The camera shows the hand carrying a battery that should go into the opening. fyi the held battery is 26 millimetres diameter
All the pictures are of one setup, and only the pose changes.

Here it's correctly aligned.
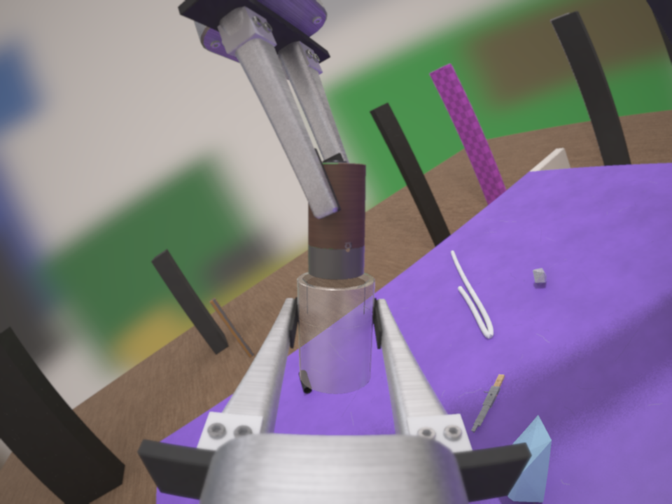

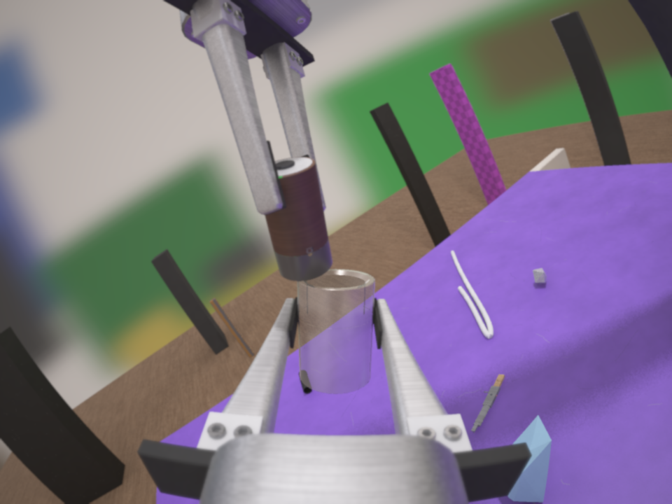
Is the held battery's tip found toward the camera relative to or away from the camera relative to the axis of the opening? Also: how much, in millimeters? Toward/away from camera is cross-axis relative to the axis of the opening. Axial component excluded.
Away, 5.6 mm
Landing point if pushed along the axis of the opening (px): [305, 275]

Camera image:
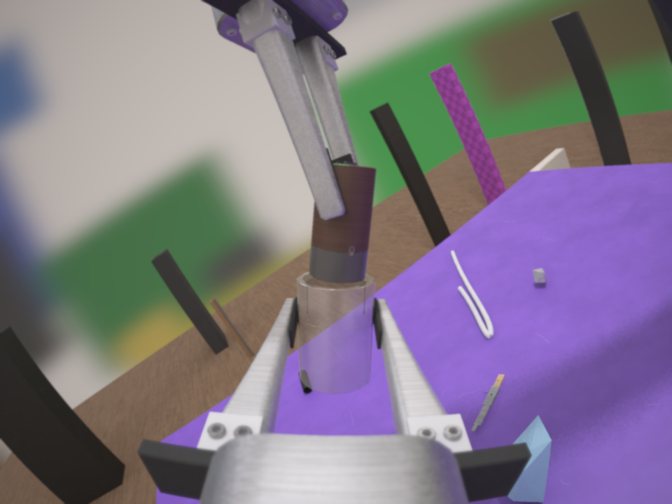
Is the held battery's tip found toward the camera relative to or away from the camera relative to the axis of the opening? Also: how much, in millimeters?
Toward, 2.5 mm
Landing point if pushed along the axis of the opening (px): [336, 279]

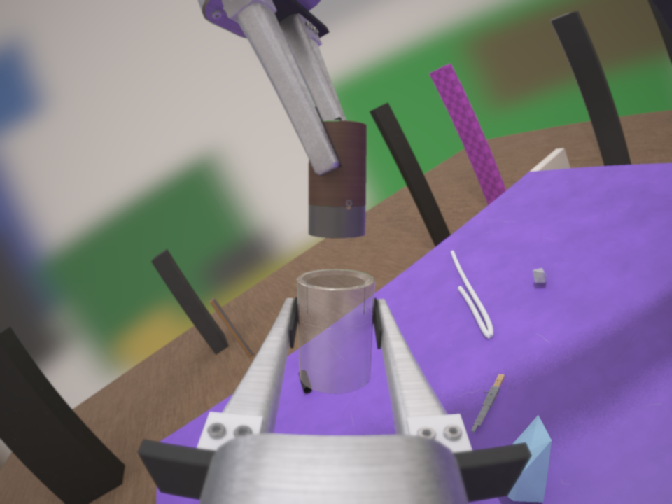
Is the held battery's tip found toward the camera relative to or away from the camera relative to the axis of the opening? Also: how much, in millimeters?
Toward, 0.1 mm
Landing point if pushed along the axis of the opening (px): [336, 278]

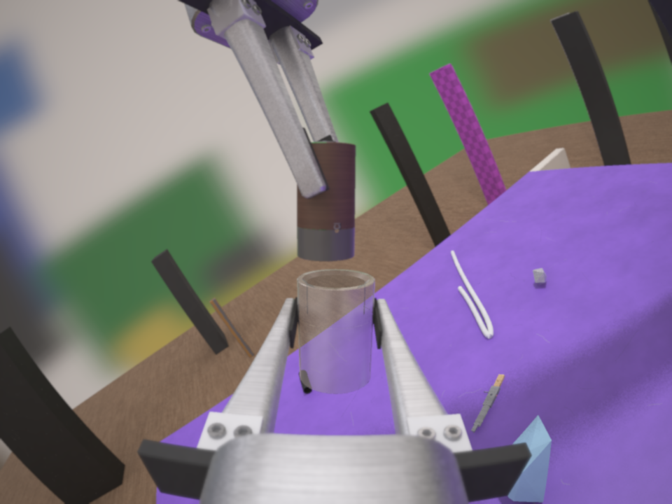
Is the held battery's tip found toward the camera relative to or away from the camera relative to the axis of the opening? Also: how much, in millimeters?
Toward, 2.3 mm
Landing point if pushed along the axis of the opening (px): [325, 279]

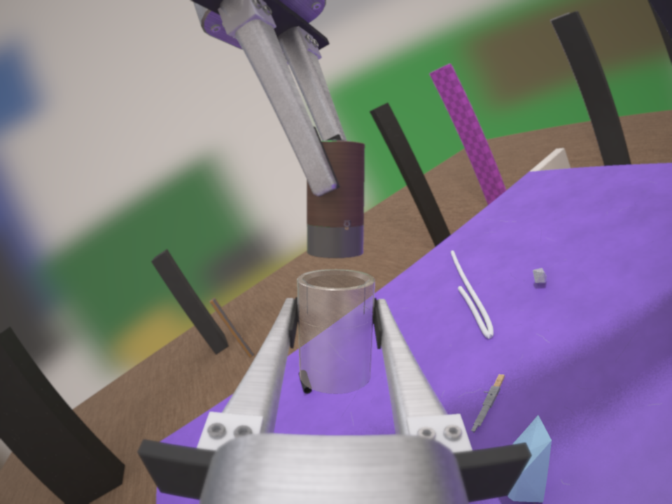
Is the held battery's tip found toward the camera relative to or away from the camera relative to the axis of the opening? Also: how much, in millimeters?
Away, 0.2 mm
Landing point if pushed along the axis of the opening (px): [334, 278]

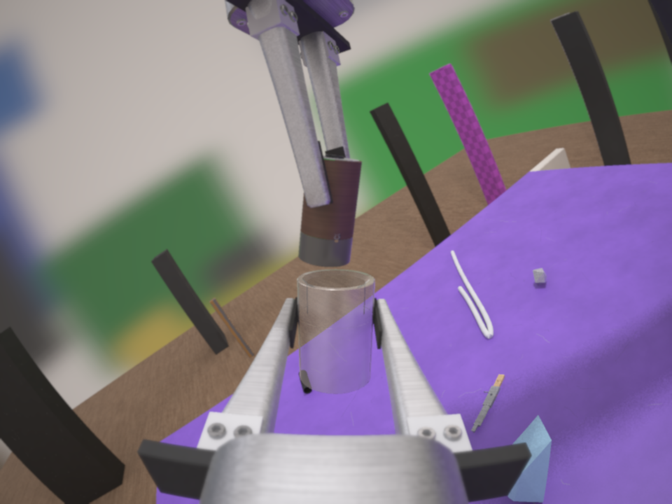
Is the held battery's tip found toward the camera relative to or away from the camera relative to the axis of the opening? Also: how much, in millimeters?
Away, 14.0 mm
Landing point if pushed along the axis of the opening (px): [324, 271]

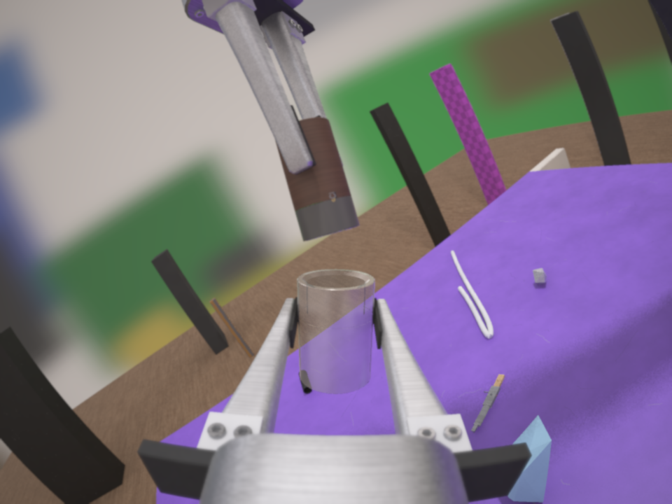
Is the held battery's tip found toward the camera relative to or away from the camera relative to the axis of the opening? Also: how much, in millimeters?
Toward, 5.3 mm
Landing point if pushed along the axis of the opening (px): [331, 281]
